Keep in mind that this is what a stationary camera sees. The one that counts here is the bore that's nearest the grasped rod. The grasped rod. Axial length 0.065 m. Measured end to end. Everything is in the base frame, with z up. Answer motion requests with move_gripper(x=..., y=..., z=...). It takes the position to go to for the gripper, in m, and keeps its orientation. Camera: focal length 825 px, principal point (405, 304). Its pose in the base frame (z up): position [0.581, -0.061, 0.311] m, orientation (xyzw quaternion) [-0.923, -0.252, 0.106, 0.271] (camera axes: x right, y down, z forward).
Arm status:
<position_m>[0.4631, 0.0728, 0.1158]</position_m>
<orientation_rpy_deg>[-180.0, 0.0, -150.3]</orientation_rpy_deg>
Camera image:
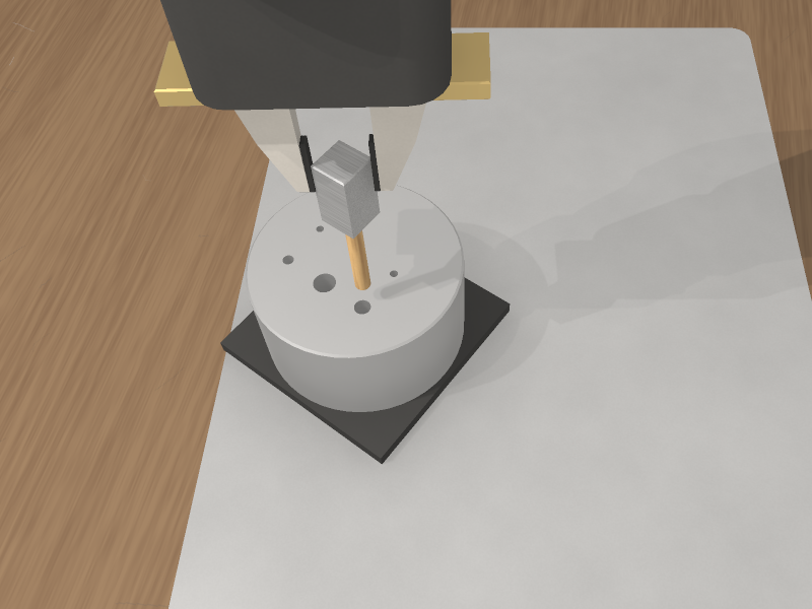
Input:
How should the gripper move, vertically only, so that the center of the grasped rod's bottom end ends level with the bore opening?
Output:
move_gripper(x=0.4631, y=0.0728, z=0.1046)
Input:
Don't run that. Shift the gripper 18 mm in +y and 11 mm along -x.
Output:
move_gripper(x=0.4521, y=0.0908, z=0.1158)
